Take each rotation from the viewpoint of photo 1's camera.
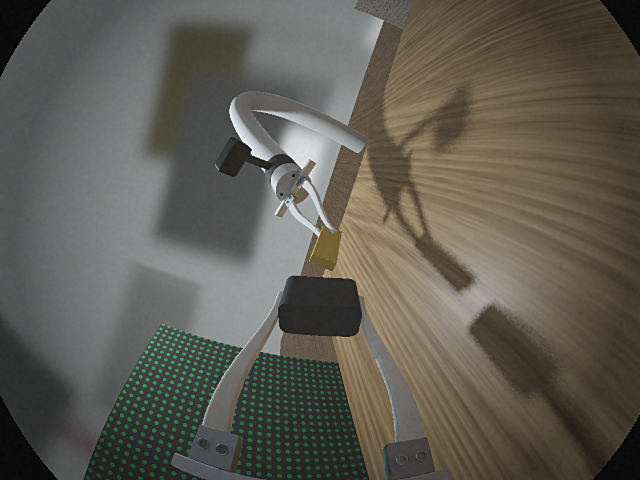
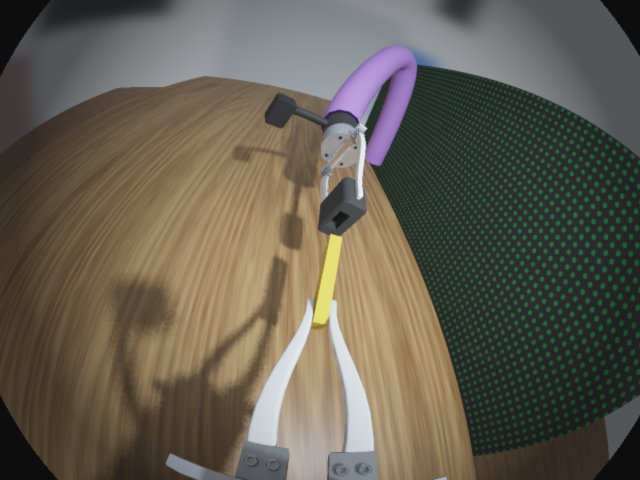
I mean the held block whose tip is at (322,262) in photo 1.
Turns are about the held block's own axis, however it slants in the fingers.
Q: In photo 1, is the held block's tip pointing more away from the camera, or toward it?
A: Toward

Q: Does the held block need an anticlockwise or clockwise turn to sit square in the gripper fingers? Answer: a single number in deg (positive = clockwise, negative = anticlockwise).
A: +11
